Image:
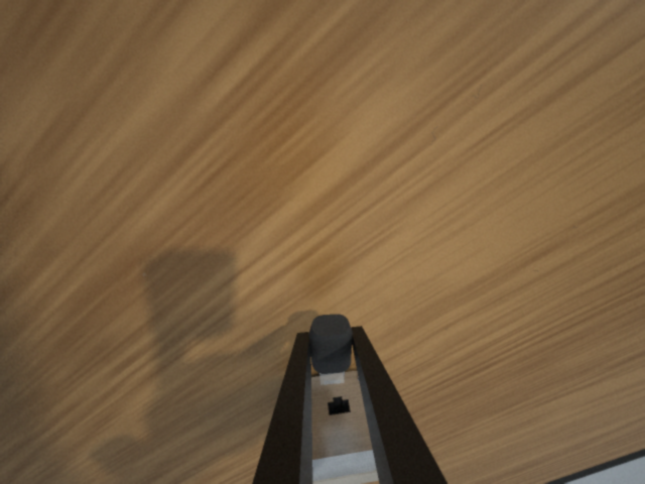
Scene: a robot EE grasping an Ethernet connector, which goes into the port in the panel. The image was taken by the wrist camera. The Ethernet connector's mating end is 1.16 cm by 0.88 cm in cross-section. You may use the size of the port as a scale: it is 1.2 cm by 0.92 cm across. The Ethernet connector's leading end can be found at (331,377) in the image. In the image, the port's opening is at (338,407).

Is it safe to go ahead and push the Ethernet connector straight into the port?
Not yet. Tilt the Ethernet connector's rear end 3° left and 4° away from the camera, pivoting on its tip. Roll it 3° counterclockwise, as seen from its rear end. Shift the Ethernet connector 2.0 mm right. Then guide it straight in.
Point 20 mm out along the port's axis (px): (336,387)
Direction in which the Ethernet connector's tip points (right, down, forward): [0.03, 0.80, 0.60]
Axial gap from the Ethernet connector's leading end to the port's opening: 29.4 mm
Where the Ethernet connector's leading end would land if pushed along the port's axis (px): (335,407)
